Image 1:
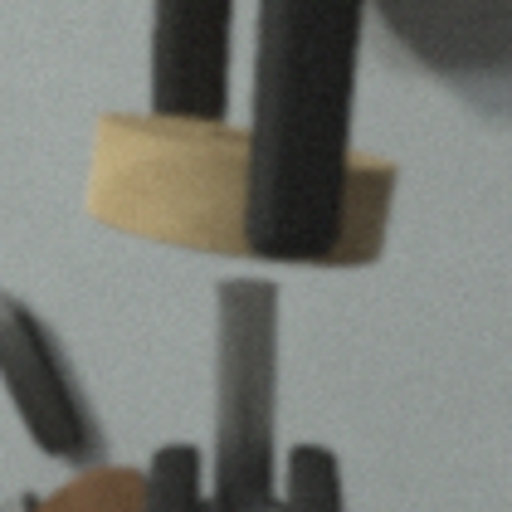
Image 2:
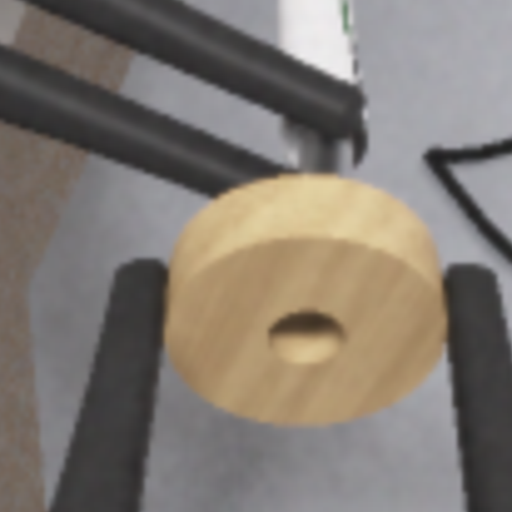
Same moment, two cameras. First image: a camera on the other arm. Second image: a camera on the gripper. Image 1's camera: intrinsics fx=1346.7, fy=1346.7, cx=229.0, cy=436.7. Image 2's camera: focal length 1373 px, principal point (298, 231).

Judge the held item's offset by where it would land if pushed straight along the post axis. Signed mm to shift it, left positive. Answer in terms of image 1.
-1.2 mm

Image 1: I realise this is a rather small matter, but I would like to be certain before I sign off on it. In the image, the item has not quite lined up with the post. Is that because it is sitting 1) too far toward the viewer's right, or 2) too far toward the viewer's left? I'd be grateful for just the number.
2

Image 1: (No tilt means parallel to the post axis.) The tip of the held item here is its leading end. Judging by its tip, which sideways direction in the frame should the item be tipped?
Right

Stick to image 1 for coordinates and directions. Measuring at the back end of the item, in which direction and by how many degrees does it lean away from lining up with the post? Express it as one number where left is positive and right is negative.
-9°

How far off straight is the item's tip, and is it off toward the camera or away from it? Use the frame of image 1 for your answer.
3°, toward the camera

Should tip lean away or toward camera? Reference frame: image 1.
away

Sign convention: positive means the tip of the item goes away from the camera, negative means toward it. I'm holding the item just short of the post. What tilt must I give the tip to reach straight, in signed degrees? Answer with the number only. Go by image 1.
3

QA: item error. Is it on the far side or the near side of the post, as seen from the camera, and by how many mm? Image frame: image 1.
Near side, 4.0 mm
